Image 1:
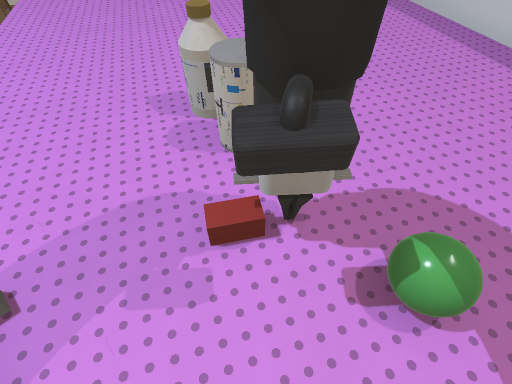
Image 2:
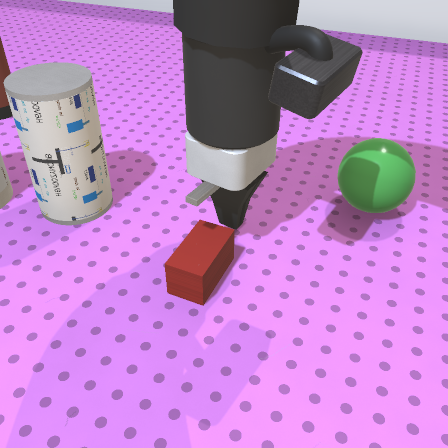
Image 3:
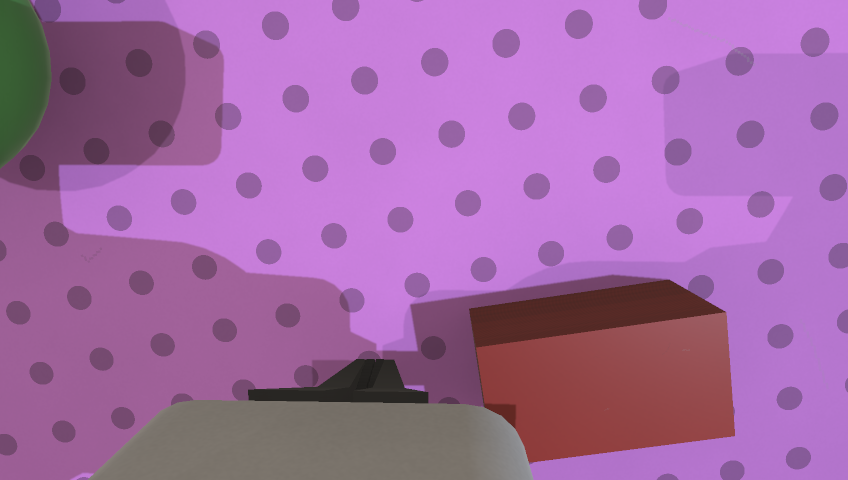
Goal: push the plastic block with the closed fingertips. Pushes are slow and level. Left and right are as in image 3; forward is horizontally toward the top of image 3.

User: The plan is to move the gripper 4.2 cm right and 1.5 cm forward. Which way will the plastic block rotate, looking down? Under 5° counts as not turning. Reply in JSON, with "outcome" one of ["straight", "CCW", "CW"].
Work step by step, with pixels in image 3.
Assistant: The push goes from [375, 387] to [532, 338].
In image 3, it goes mostly right.
The center of mass is at [588, 365]. Projected to the push's height, it's at [583, 358].
The push's line passes above the center of mass.
Pushing right, above the center of mass, turns it clockwise.
Answer: {"outcome": "CW"}

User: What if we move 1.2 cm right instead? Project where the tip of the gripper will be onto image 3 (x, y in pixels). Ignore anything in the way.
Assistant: [420, 388]

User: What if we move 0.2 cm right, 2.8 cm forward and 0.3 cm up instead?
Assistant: [379, 290]

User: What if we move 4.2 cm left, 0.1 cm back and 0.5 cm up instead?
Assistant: [216, 397]
